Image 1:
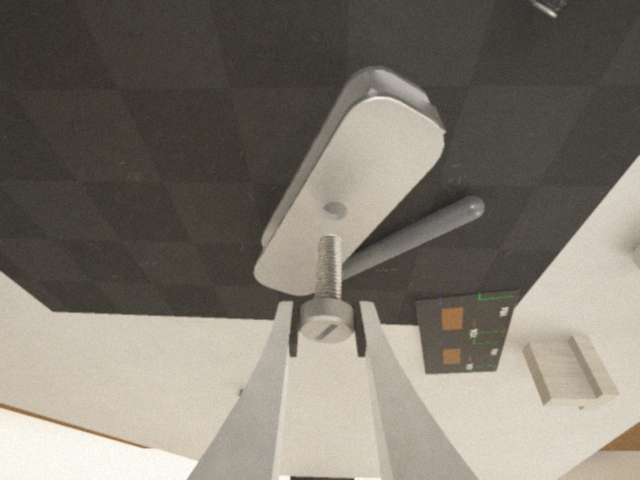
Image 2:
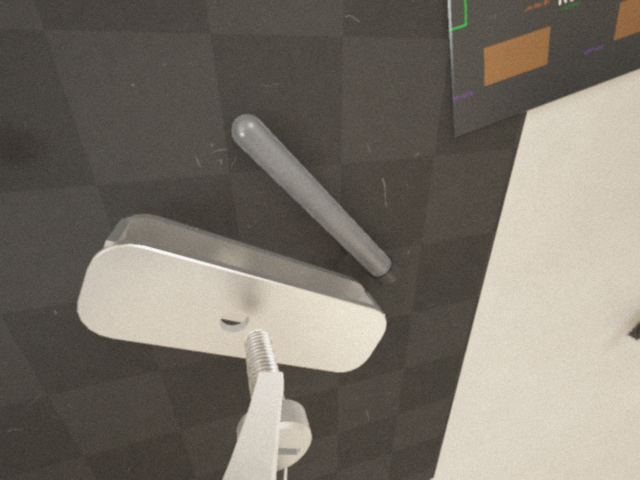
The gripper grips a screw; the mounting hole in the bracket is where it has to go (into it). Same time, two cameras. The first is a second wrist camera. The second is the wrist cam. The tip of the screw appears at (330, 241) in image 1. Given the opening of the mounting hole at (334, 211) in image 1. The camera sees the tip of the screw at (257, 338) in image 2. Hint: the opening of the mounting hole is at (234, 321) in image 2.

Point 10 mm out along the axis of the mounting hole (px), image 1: (334, 227)
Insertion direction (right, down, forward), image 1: [0.06, -0.73, 0.68]
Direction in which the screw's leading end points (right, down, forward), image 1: [0.06, -0.73, 0.68]
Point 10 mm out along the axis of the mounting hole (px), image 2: (236, 339)
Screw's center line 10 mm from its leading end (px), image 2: (261, 359)
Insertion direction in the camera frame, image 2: [-0.29, -0.42, 0.86]
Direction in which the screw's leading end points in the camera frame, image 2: [-0.29, -0.42, 0.86]
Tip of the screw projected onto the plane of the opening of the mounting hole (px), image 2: (254, 320)
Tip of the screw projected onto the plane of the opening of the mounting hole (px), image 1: (331, 223)
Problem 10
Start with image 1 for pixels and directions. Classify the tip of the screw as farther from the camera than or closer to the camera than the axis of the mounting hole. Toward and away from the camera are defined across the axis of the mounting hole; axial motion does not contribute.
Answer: Farther
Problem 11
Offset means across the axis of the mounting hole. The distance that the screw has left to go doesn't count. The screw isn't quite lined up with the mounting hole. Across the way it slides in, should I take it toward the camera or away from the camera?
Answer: toward
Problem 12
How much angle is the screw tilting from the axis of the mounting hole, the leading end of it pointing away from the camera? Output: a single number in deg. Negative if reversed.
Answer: 0
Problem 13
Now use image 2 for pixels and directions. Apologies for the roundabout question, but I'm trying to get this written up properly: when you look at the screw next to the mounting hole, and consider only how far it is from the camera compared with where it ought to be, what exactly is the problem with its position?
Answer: It's too far from the camera
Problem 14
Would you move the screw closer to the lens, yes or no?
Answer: Yes
